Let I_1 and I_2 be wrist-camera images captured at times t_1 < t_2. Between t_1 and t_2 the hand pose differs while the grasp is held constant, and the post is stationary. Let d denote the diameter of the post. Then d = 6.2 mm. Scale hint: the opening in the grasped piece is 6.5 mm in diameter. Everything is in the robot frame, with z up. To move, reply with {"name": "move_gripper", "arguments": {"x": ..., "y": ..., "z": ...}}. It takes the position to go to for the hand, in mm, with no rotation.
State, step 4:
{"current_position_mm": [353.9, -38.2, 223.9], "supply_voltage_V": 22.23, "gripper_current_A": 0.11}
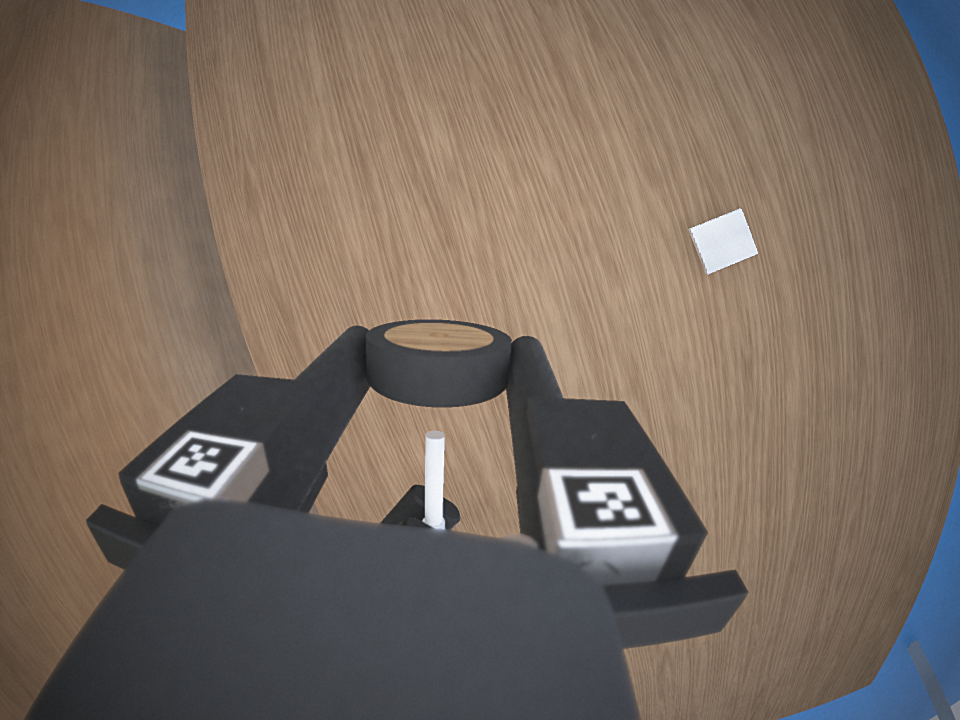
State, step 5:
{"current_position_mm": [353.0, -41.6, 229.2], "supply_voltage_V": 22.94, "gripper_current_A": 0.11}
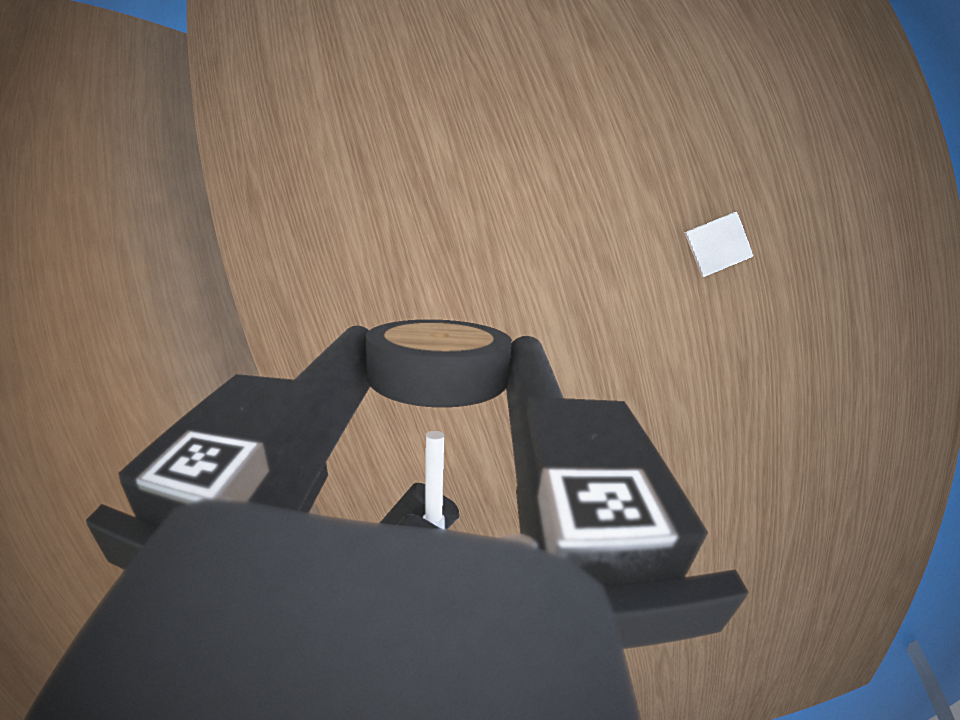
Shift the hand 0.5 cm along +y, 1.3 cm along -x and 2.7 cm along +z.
{"name": "move_gripper", "arguments": {"x": 340.0, "y": -36.6, "z": 256.2}}
